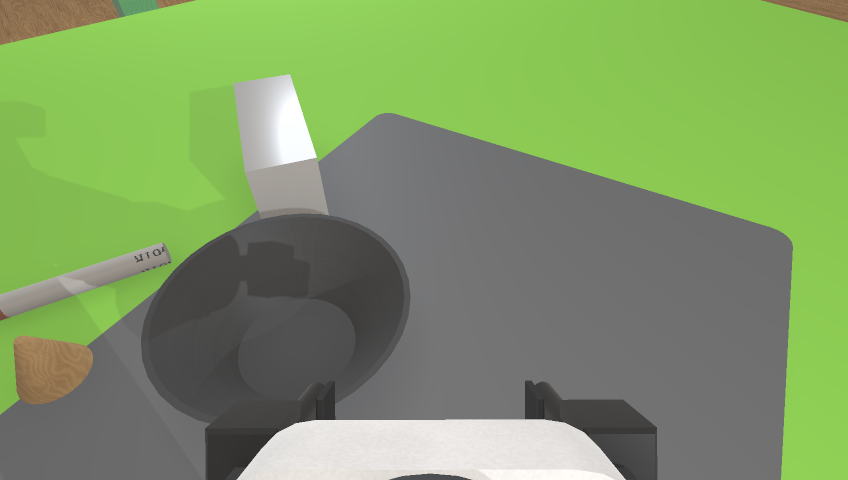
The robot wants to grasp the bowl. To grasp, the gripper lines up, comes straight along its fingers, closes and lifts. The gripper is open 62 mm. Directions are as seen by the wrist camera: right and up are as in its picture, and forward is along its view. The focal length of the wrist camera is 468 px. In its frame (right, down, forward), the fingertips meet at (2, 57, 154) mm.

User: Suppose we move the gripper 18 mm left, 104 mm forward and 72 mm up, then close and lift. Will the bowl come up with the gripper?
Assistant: No
